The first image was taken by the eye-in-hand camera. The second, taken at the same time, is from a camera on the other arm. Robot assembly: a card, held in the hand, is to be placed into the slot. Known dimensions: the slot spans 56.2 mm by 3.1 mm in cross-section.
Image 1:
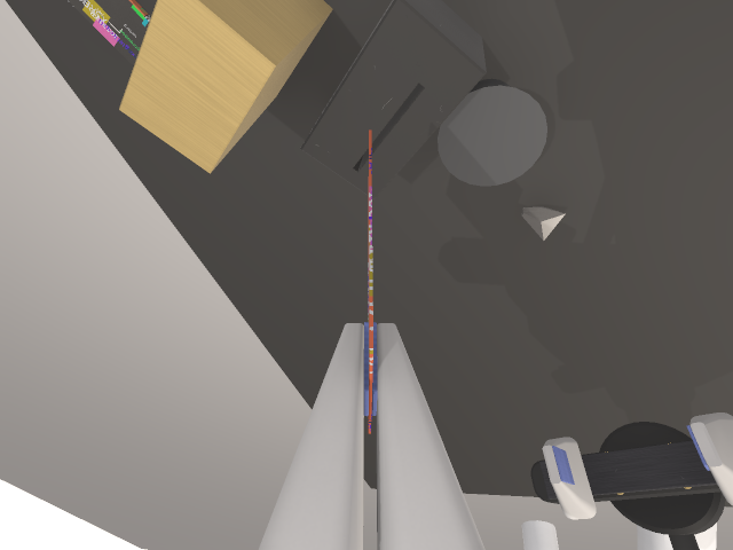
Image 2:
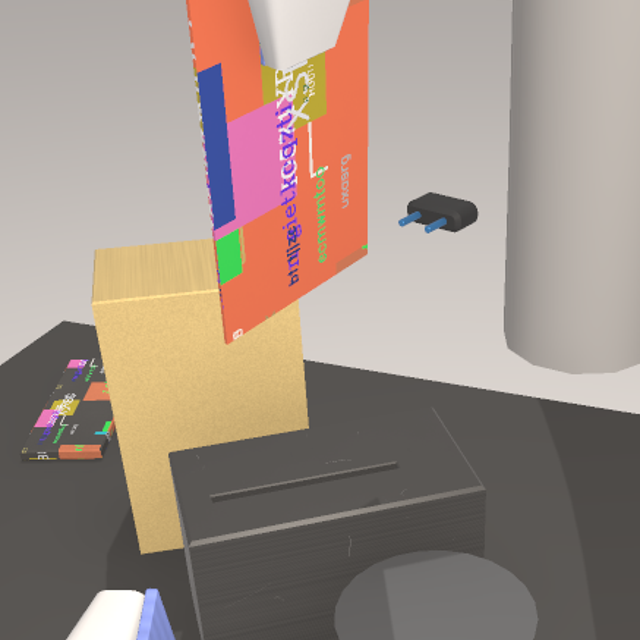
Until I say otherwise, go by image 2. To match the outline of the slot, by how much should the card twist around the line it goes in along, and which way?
Clockwise, 34°.
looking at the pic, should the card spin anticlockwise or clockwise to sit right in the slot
clockwise
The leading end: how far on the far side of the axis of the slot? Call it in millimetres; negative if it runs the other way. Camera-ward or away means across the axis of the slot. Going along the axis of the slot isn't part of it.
0.4
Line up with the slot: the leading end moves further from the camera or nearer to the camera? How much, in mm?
nearer, 0.4 mm
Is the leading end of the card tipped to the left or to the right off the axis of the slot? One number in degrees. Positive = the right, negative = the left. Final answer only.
-1
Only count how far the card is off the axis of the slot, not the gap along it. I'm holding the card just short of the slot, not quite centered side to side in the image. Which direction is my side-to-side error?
Rightward.
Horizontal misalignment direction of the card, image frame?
right
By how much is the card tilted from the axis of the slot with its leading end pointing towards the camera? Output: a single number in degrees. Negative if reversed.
-12
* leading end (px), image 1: [369, 191]
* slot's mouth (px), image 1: [385, 131]
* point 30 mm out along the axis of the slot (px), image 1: [376, 160]
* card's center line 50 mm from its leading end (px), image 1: [369, 291]
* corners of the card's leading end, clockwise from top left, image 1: [368, 133], [371, 133], [370, 236], [368, 236]
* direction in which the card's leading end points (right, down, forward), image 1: [0.00, -0.77, 0.63]
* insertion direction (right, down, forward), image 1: [0.16, -0.68, 0.72]
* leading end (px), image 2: [299, 297]
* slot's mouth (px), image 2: [306, 481]
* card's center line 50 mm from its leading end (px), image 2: [291, 121]
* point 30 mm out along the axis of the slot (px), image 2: [299, 393]
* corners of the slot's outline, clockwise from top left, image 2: [210, 495], [395, 462], [398, 467], [212, 501]
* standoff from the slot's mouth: 59.1 mm
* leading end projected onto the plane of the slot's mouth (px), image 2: [314, 480]
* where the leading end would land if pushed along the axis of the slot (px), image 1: [388, 128]
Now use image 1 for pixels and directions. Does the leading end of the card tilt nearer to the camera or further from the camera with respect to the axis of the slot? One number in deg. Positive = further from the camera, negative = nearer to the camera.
-5
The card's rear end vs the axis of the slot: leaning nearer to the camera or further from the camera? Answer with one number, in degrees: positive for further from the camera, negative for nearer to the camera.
5
